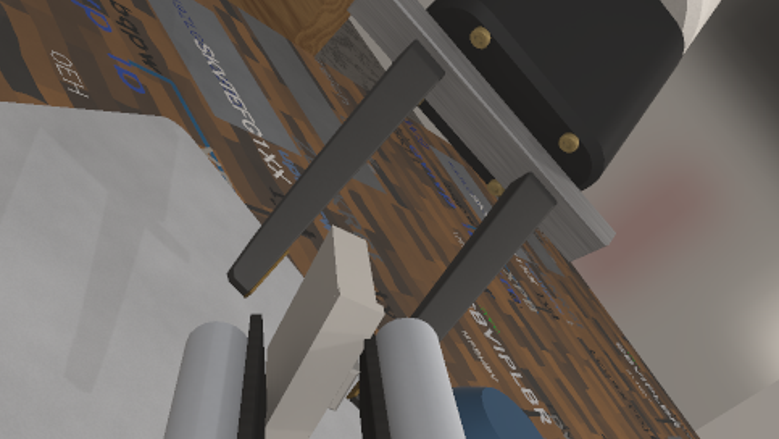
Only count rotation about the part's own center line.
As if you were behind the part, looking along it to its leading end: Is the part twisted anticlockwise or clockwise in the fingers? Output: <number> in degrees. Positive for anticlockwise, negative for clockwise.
-27

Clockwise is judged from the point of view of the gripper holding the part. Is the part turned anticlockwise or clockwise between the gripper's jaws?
Clockwise

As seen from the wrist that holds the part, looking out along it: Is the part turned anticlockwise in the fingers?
No
